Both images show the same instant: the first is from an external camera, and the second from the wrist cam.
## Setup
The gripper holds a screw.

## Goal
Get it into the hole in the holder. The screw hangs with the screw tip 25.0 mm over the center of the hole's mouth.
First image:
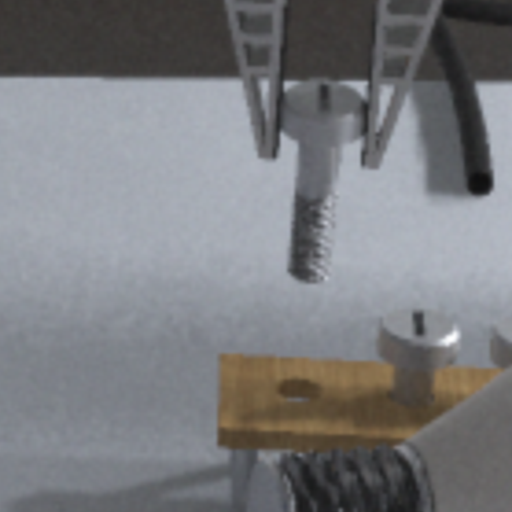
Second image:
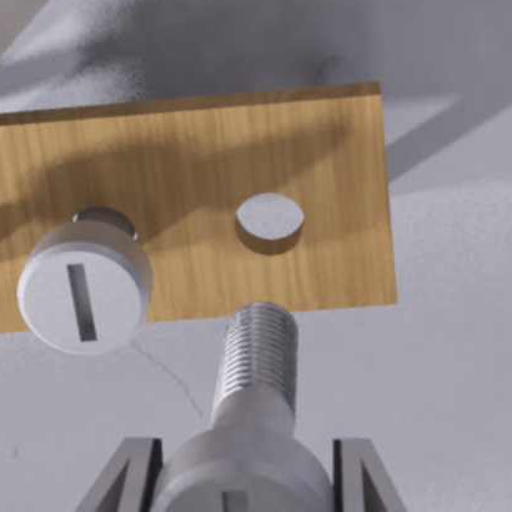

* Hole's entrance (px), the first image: (299, 389)
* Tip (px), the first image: (308, 272)
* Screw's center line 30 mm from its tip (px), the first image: (320, 132)
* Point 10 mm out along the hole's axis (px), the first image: (303, 342)
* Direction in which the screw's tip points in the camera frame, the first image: [-0.03, 0.85, 0.53]
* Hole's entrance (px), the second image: (269, 224)
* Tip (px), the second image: (262, 333)
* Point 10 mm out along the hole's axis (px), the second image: (267, 265)
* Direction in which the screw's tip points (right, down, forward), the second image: [0.04, -0.26, 0.96]
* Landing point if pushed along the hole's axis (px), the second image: (269, 220)
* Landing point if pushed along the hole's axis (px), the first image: (299, 391)
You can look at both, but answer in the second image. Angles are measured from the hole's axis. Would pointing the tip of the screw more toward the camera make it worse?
No
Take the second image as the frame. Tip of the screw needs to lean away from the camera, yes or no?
No
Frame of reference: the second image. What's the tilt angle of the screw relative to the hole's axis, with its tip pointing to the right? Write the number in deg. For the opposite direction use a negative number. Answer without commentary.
1.0
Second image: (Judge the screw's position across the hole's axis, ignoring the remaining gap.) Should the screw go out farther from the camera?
Yes
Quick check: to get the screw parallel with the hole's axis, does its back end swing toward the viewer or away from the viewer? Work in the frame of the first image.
Away
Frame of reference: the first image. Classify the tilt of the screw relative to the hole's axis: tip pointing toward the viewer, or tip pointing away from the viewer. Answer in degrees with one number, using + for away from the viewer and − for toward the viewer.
6.6
